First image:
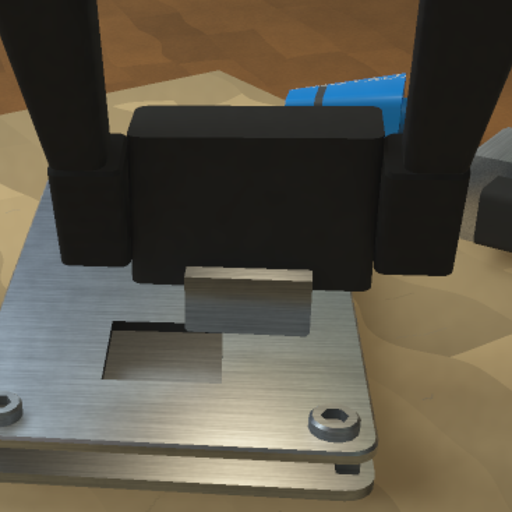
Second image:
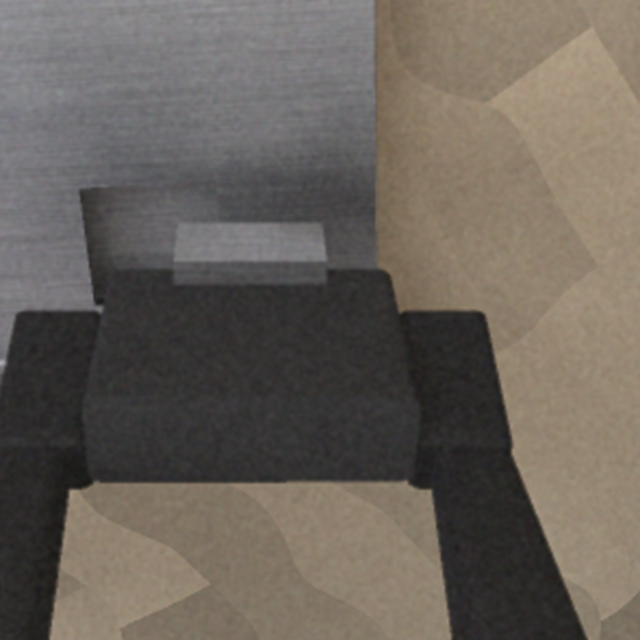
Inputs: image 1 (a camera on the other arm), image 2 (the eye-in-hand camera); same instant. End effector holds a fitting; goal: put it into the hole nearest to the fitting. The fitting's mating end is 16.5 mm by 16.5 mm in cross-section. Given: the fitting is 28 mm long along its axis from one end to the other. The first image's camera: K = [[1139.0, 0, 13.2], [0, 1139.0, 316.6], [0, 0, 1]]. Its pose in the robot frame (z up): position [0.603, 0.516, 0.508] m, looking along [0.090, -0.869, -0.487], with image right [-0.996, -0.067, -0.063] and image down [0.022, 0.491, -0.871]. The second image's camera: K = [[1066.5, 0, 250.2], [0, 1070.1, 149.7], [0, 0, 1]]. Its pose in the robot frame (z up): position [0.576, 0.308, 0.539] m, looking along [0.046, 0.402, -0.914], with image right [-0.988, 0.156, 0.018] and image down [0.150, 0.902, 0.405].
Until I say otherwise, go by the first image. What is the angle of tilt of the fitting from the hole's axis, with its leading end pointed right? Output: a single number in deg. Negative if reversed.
1

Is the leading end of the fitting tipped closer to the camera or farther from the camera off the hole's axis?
Farther

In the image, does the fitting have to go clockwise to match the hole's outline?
No.

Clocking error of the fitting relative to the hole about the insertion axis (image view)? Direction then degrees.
CW 3 deg
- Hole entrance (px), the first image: [164, 350]
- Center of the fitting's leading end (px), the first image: [249, 304]
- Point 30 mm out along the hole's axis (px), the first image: [164, 159]
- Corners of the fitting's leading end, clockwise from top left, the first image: [197, 274], [306, 278], [306, 336], [188, 331]
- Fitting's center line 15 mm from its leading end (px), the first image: [251, 208]
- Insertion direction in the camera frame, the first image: [0.06, 0.87, 0.49]
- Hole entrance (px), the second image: [153, 244]
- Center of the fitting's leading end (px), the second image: [249, 280]
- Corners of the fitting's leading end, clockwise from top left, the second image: [181, 223], [317, 222], [314, 334], [185, 334]
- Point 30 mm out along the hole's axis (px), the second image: [134, 390]
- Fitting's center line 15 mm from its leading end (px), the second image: [250, 358]
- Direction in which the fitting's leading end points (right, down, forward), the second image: [-0.01, -0.45, 0.90]
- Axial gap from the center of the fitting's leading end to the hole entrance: 0.86 cm
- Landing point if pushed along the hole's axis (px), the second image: [248, 245]
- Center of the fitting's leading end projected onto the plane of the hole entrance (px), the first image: [247, 356]

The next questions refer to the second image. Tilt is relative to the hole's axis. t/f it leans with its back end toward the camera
false

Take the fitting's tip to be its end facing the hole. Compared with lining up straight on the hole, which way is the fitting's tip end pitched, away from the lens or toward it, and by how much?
Toward the lens, 3°

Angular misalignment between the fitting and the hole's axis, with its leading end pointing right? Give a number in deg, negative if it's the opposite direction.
1
